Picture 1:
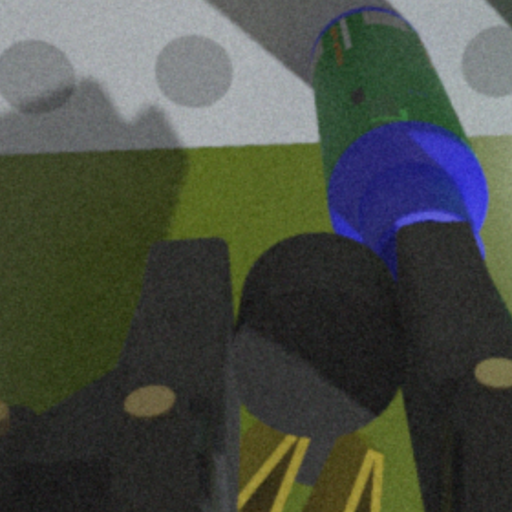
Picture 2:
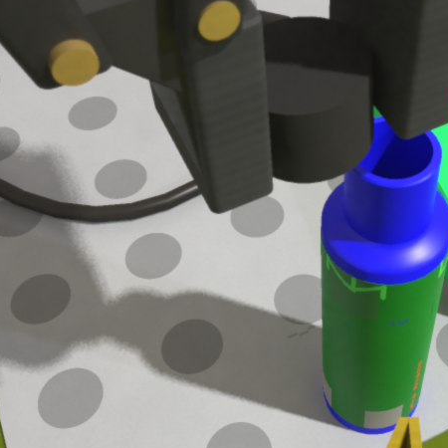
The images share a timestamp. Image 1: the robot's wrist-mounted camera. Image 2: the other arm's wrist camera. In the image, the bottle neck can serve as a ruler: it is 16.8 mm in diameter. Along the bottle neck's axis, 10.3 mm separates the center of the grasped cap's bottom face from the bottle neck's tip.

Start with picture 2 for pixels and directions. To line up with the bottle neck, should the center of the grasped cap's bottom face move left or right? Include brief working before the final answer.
Leading end at [309, 133], bottle neck at [393, 149]
Gap along the axis ≈ 10.3 mm
Pushed straight on, it lands at [310, 176]
Its miss has a component of 82.2 px left
Scale that way ≈ 5.89 px/mm
Offset = 82.2 / 5.89 = 14.0 mm
Final answer: Right
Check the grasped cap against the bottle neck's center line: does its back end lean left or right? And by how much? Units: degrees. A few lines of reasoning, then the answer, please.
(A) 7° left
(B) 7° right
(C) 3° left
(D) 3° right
Leading end at [309, 133]
10 mm back along its center line: [303, 87]
If it were straight, that would be at [307, 86]
The difference has a component of 4.3 px left
At about 6.78 px/mm, that's 4.3 / 6.78 = 0.6 mm
Its back end leans asin(0.6 / 10) = 3° that way, so its leading end points right
Final answer: C
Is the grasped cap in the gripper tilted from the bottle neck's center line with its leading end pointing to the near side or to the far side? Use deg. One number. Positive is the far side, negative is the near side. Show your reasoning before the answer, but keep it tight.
Leading end at [309, 133]
10 mm back along its center line: [303, 87]
If it were straight, that would be at [307, 86]
The difference has a component of 1.1 px to the near side
At about 4.67 px/mm, that's 1.1 / 4.67 = 0.2 mm
Its back end leans asin(0.2 / 10) = 1° that way, so its leading end points to the far side
Final answer: +1
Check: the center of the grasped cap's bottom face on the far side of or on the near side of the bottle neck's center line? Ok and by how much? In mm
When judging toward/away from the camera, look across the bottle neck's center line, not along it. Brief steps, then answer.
Picture 2: leading end at [309, 133], bottle neck at [393, 149]
Picture 1: leading end at [319, 301], bottle neck at [426, 263]
Let g be the gap along the axis, d the offset away from picture 2's camera, and s the offset to the right in picture 2
s ≈ -14.0 mm
In picture 2 it looks 1.2 mm out along the axis: 0.68 g + 0.73 d + 0.06 s = 1.2
In picture 1 it looks 0.9 mm out along the axis: 0.49 g - 0.63 d + 0.61 s = 0.9
Solving: g = 10.4 mm, d = -6.9 mm
Final answer: Near side, 6.9 mm
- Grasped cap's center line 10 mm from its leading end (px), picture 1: [318, 342]
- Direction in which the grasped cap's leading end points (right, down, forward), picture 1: [-0.03, -0.34, 0.94]
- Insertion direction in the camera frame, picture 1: [-0.10, -0.35, 0.93]
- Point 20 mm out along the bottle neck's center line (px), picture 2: [401, 60]
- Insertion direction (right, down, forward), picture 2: [0.00, 0.64, 0.76]
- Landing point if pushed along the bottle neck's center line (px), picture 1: [316, 264]
